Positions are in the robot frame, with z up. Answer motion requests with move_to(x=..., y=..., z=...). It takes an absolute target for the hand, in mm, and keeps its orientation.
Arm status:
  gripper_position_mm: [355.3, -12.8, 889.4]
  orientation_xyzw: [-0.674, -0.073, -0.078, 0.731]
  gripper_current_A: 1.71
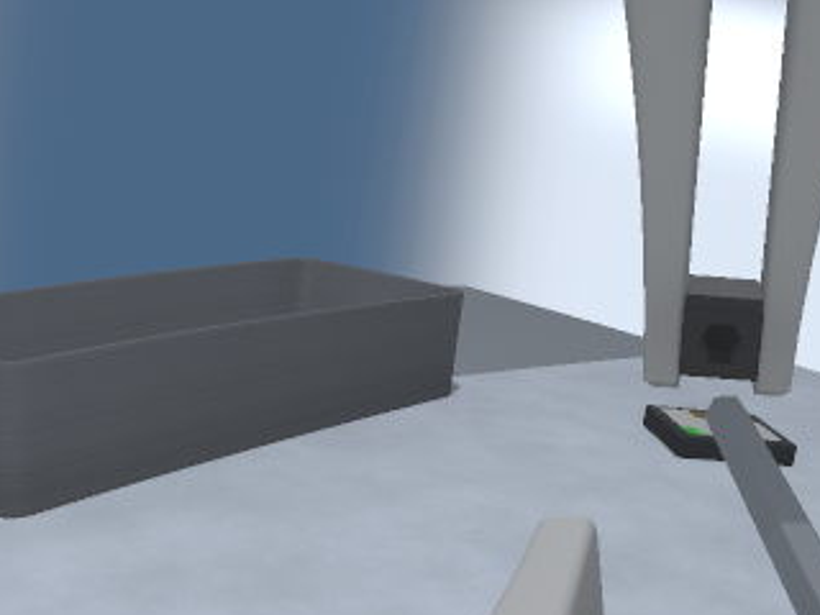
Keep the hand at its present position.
move_to(x=355.3, y=-12.8, z=889.4)
